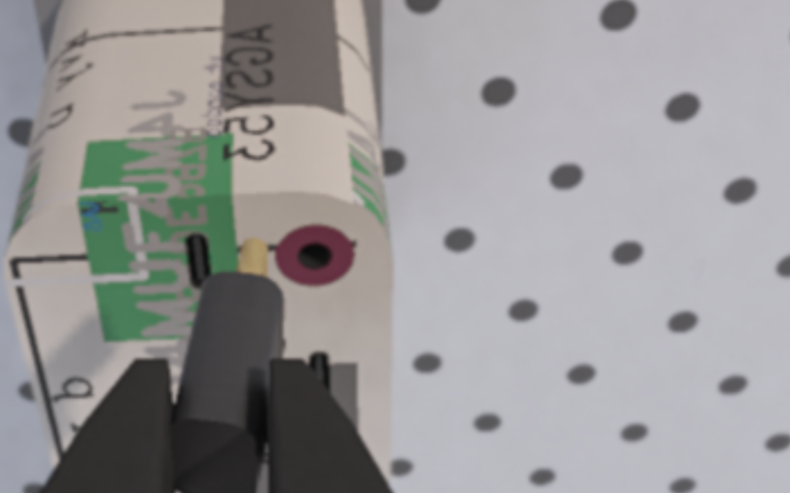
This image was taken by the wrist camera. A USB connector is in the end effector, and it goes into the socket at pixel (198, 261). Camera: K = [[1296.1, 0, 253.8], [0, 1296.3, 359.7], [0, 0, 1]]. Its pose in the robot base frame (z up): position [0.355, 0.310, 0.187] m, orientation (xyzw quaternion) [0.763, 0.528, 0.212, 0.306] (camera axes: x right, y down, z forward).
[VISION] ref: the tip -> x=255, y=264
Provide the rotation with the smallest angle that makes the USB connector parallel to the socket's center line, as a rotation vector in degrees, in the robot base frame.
[-11, -4, 0]
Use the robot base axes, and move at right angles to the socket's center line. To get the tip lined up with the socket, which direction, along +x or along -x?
+x
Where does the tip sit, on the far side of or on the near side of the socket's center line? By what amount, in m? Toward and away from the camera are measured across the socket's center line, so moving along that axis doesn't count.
near side, 0.013 m
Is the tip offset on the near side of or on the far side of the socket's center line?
near side
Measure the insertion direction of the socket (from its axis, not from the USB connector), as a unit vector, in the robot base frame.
[0.00, 0.00, -1.00]
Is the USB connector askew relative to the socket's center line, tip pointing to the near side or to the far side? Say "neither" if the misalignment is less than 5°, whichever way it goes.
near side
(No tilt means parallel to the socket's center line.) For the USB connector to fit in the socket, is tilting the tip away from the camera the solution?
Yes
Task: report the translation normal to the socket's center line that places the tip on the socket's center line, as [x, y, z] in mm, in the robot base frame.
[9.4, -10.6, 0.0]
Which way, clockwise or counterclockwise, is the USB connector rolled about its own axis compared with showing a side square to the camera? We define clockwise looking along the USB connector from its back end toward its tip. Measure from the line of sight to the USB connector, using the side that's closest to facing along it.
counterclockwise
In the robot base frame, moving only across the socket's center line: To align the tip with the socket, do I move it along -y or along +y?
-y
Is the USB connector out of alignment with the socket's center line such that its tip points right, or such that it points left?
right
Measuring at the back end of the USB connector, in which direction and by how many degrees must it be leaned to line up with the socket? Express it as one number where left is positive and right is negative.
-9°
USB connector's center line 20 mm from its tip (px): x=222, y=423
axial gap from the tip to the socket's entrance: 0.016 m
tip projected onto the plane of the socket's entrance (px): x=255, y=173
